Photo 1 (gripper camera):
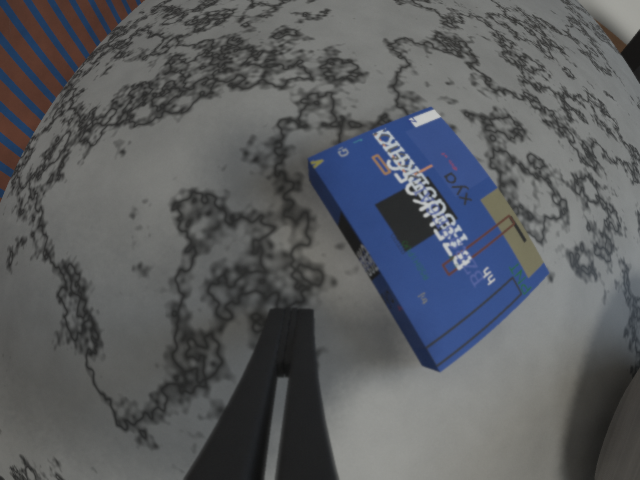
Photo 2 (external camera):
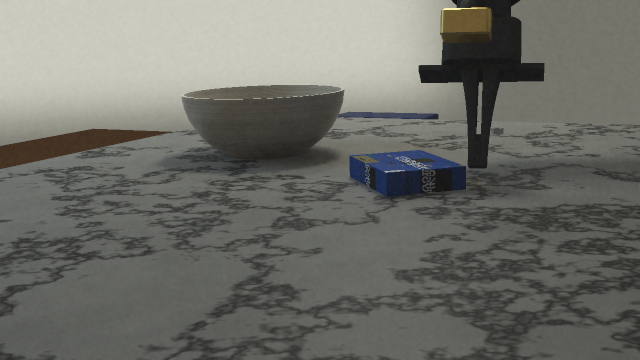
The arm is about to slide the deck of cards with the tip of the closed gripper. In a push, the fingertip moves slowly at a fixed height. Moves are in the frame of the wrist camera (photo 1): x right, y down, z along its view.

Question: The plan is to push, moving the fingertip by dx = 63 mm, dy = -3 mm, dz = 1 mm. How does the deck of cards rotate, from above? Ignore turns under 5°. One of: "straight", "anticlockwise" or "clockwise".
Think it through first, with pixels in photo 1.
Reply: The push goes from [292, 314] to [448, 301].
In photo 1, it goes mostly right.
The center of mass is at [434, 224].
The push's line passes below the center of mass.
Pushing right, below the center of mass, turns it counterclockwise.
Answer: anticlockwise
